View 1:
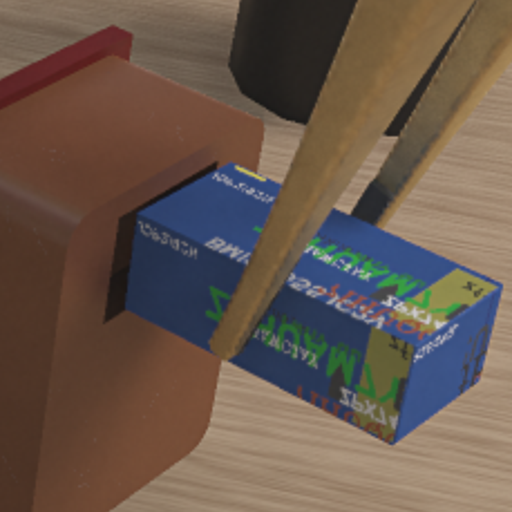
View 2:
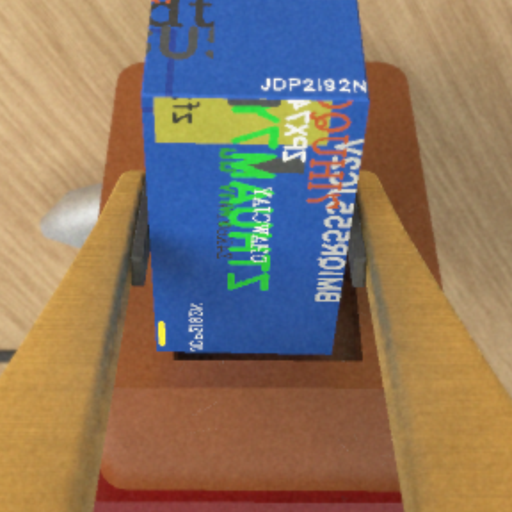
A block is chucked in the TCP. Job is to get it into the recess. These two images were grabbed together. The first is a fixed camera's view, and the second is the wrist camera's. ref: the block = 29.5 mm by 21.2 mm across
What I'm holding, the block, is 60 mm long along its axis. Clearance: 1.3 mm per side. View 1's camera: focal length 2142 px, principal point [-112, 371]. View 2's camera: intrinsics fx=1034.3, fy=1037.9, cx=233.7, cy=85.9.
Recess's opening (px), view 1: [161, 241]
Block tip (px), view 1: [176, 234]
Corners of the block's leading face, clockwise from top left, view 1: [136, 212], [229, 161], [214, 254], [123, 308]
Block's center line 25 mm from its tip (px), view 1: [284, 285]
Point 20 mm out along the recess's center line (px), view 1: [247, 283]
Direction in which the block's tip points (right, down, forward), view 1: [-0.73, -0.42, 0.55]
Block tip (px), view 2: [244, 301]
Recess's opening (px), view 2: [267, 302]
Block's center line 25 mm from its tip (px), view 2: [248, 210]
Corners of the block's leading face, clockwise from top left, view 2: [164, 251], [324, 254], [331, 355], [156, 352]
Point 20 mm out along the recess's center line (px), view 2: [268, 229]
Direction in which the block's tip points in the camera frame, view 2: [-0.02, 0.72, 0.69]
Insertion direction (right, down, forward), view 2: [0.01, 0.74, 0.67]
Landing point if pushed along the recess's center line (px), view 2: [244, 304]
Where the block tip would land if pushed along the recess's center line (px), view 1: [173, 232]

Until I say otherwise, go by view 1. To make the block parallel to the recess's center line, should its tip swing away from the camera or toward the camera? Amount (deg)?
2.0° toward

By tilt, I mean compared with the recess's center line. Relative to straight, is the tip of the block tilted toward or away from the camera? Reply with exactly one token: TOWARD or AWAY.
AWAY

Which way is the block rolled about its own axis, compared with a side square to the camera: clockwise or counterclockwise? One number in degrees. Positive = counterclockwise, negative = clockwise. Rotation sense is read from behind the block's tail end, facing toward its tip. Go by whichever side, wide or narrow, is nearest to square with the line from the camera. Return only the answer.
34.4

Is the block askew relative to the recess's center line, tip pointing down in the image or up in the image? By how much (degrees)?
0.1° down

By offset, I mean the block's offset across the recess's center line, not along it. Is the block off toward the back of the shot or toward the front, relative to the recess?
Toward the back

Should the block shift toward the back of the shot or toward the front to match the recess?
Toward the front

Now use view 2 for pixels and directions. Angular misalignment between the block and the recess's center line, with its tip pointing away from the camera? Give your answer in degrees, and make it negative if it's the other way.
1.2
